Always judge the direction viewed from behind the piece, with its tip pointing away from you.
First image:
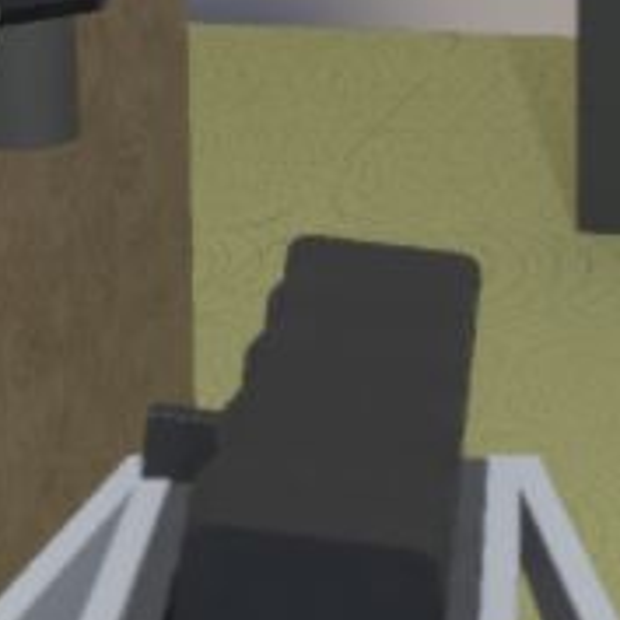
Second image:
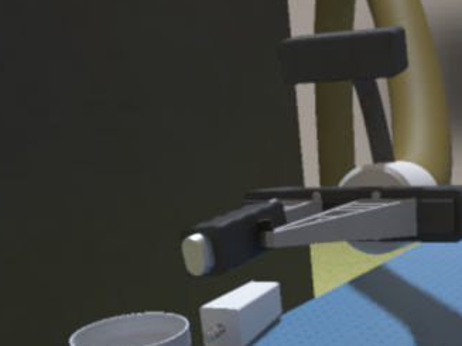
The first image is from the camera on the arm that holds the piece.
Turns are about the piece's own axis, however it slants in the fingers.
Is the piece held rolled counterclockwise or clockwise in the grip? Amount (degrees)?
clockwise, 7 deg
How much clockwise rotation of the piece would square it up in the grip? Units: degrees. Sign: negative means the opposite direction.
-7
